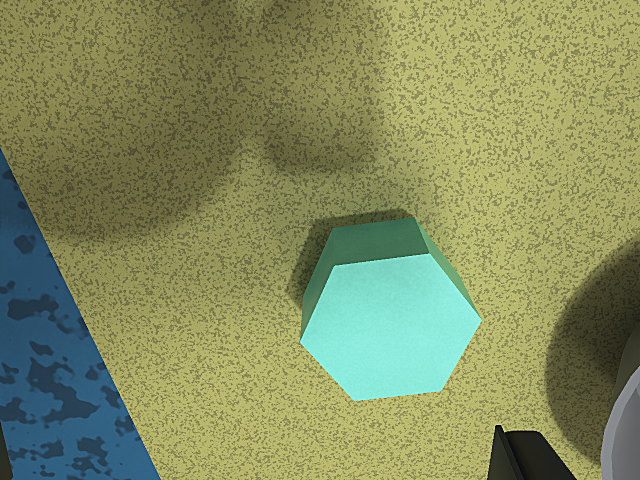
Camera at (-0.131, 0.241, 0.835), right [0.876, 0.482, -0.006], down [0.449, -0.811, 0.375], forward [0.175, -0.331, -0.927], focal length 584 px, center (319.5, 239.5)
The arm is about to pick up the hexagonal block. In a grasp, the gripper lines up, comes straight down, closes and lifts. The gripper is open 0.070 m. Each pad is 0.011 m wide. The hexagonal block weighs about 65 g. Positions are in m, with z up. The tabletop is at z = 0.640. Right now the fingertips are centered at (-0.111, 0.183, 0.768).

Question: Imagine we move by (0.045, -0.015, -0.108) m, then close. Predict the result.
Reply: It's held firmly, and lifts cleanly.

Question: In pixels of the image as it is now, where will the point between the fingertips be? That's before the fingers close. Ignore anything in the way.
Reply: (386, 306)

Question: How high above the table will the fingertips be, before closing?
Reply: 0.020 m

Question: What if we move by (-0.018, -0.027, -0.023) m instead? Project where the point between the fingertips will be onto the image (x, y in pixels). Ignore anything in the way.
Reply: (117, 426)
